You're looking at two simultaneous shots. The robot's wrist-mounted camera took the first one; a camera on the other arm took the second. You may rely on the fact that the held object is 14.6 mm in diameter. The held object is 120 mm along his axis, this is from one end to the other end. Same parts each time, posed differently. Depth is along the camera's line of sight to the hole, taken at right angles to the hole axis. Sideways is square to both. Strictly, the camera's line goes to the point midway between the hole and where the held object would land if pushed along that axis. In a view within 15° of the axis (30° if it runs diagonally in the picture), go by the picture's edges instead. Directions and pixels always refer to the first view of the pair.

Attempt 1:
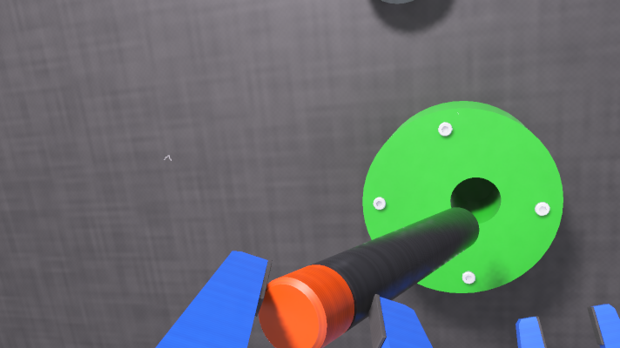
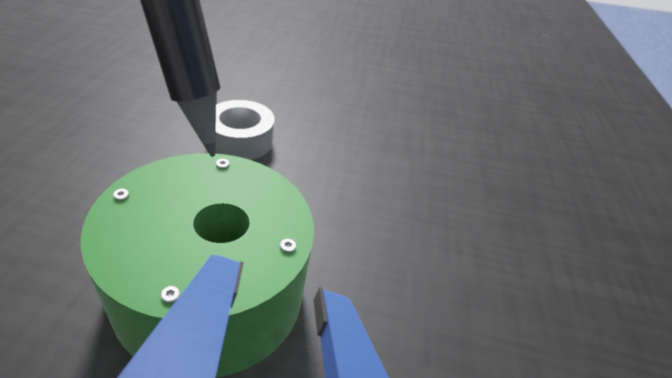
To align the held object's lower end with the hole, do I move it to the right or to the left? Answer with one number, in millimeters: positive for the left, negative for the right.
-1.9
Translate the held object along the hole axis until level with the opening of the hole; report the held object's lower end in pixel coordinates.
(470, 200)
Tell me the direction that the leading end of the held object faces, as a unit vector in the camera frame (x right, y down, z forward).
[0.54, -0.14, 0.83]

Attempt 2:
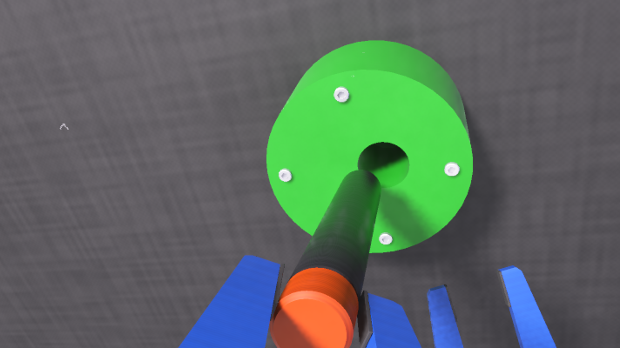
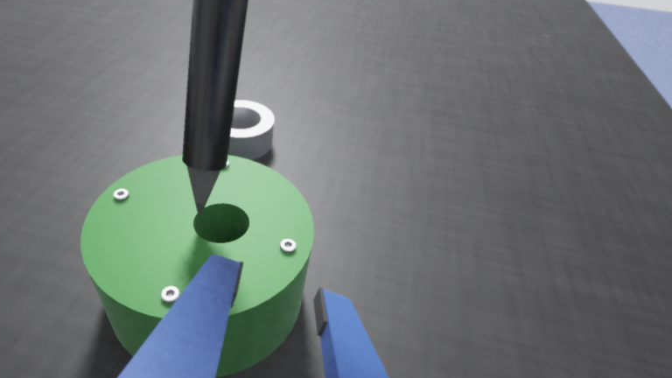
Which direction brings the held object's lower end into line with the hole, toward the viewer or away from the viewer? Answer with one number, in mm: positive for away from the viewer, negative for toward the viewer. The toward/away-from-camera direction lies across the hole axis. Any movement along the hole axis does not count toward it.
-4.2
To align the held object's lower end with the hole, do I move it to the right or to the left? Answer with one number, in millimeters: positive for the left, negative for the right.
-6.3
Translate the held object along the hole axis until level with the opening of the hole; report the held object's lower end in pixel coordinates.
(365, 172)
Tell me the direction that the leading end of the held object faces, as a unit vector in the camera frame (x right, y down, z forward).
[0.19, -0.30, 0.94]

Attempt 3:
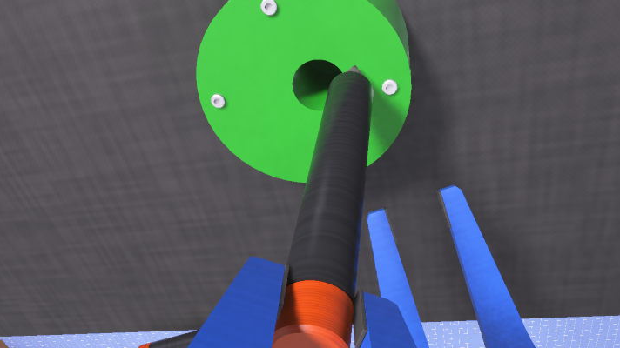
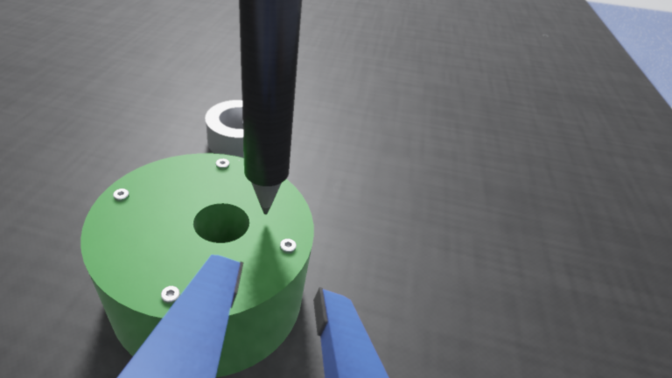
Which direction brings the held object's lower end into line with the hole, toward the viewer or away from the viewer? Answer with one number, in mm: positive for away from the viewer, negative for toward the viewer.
11.2
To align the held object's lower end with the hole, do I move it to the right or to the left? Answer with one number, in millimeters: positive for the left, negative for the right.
11.2
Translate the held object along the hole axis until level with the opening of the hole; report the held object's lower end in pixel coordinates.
(355, 63)
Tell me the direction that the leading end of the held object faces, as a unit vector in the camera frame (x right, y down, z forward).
[0.14, -0.65, 0.75]

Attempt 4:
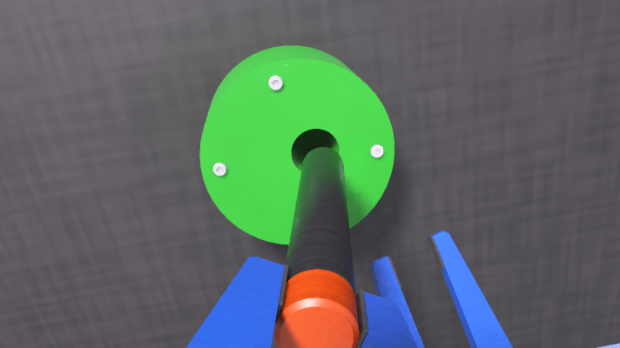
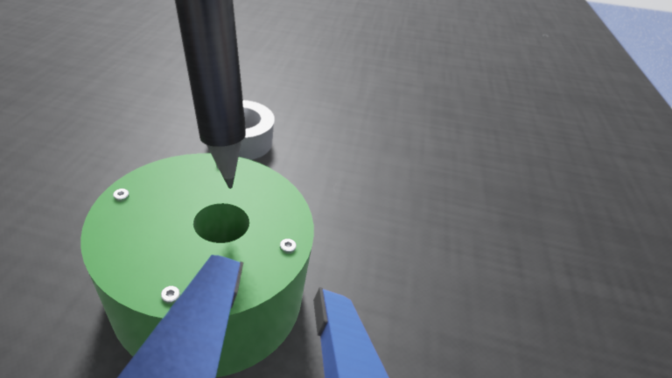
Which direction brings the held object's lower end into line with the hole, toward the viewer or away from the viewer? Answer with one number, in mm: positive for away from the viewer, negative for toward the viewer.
3.5
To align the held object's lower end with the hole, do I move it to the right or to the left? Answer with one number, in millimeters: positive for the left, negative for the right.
3.0
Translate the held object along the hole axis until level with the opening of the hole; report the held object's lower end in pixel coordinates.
(319, 142)
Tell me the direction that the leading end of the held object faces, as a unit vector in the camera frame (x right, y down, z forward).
[0.04, -0.39, 0.92]

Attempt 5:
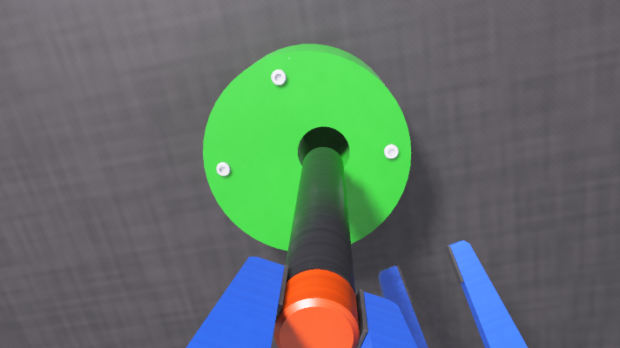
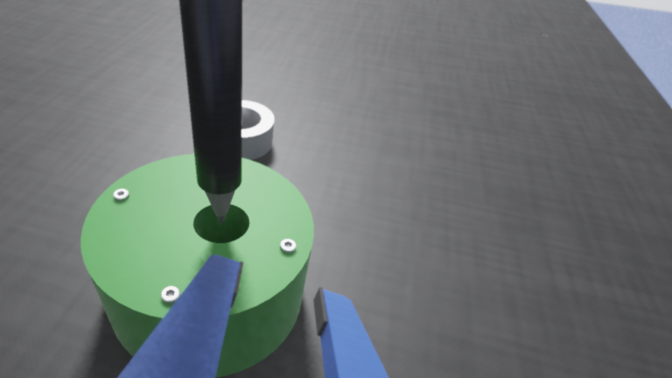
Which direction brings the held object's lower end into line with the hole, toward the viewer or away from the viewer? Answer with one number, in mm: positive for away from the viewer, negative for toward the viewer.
0.0
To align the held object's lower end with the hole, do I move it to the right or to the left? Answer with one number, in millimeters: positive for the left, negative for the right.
0.0
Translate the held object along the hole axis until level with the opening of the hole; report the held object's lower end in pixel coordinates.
(323, 152)
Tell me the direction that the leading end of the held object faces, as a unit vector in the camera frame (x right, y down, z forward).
[0.04, -0.39, 0.92]

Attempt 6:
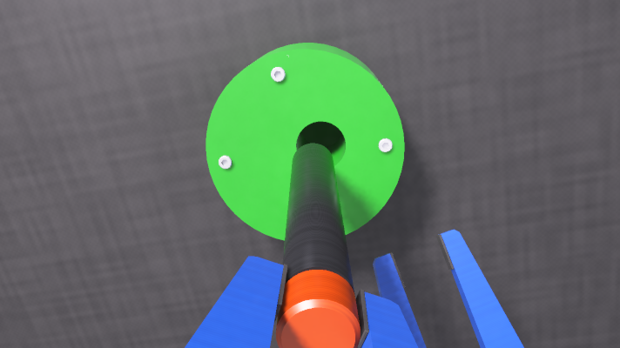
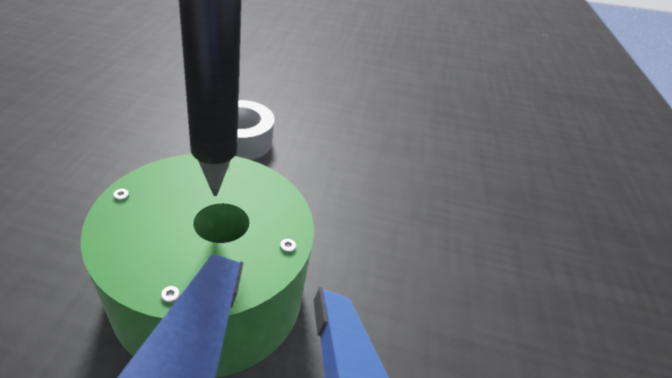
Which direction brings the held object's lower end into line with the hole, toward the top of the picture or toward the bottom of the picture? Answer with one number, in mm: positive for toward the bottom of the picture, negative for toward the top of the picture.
1.7
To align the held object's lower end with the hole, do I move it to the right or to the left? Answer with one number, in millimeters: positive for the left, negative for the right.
-3.2
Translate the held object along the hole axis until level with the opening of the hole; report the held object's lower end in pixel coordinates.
(313, 141)
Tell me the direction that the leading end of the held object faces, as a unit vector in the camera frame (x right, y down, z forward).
[0.01, -0.40, 0.92]
